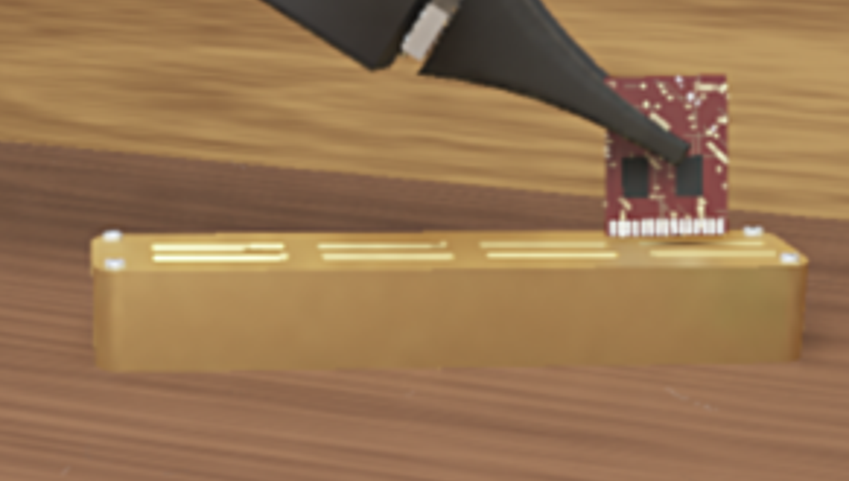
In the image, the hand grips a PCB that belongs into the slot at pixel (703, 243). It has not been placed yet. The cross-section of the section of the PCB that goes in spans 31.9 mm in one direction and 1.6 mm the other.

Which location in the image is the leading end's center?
x=666, y=235
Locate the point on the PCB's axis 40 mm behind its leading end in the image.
x=665, y=83
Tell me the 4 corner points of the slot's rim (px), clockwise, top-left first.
x=641, y=243, x=761, y=242, x=764, y=244, x=643, y=245
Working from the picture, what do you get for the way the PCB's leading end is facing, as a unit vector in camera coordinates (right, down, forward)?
[0.02, 1.00, 0.08]
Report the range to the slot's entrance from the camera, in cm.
61.6 cm
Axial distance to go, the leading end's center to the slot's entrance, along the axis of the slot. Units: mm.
2.3 mm
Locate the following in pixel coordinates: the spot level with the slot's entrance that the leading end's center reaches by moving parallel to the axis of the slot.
x=665, y=244
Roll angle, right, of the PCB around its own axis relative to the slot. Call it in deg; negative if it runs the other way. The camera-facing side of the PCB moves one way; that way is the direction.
-14
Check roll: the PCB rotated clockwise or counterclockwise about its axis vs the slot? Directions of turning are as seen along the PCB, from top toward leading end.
Clockwise
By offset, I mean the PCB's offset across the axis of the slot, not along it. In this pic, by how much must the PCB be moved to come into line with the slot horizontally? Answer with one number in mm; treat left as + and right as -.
-9.8 mm
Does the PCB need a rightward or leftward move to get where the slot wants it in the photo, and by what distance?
Rightward, 9.8 mm
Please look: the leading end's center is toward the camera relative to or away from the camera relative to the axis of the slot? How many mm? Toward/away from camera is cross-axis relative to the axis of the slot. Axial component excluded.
Can't tell exactly from this view: probably between 15.0 mm toward and 1.0 mm away. A closer look or another angle would help.
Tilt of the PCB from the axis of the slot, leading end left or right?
Right
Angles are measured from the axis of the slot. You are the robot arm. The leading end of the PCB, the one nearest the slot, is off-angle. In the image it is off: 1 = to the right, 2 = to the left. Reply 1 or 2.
1
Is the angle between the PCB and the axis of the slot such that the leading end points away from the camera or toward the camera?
Toward
